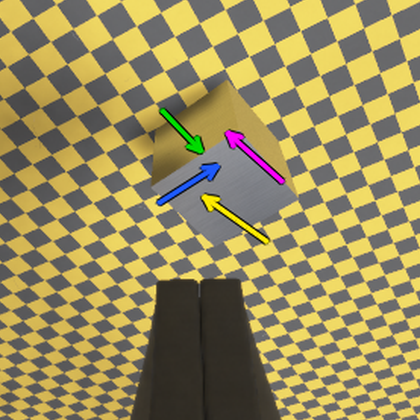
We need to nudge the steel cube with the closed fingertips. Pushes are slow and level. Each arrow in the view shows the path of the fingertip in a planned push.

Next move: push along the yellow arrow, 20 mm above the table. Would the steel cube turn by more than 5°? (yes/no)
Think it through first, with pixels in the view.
The push goes from (266, 241) to (204, 197).
In the view, it goes mostly left.
The center of mass is at (221, 161). Projected to the push's height, it's at (220, 156).
The push's line passes below the center of mass.
Pushing left, below the center of mass, turns it clockwise.
Answer: yes
